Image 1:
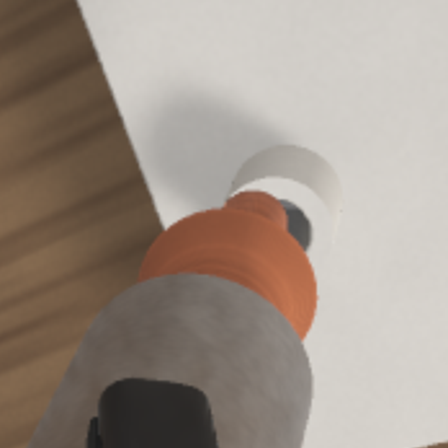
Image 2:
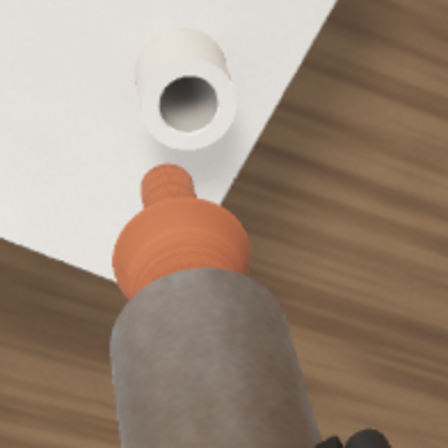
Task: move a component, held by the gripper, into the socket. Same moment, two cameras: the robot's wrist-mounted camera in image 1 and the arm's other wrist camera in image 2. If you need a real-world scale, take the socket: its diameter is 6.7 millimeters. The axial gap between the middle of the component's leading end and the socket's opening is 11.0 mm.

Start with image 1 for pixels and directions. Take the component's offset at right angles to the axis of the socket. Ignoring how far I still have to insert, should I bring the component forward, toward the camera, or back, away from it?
I should bring it back.
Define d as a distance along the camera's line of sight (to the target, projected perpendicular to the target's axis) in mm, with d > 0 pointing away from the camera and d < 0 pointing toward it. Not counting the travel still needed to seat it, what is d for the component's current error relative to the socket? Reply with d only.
-5
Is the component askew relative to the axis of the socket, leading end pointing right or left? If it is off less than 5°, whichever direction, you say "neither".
neither
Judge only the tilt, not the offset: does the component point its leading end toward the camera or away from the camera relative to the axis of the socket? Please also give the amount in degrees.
0°
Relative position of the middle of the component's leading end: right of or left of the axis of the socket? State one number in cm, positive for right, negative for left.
-0.2
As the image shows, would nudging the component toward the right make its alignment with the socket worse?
No
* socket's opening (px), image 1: (274, 234)
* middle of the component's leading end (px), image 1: (253, 222)
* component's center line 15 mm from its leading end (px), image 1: (226, 294)
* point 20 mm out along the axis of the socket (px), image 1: (242, 326)
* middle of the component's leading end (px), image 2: (166, 187)
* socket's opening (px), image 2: (189, 105)
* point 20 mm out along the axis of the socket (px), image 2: (211, 191)
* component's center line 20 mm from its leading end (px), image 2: (187, 285)
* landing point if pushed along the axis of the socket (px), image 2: (156, 140)
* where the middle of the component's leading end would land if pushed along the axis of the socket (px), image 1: (270, 176)
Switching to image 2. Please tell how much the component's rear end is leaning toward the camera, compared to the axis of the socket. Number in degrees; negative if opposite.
0
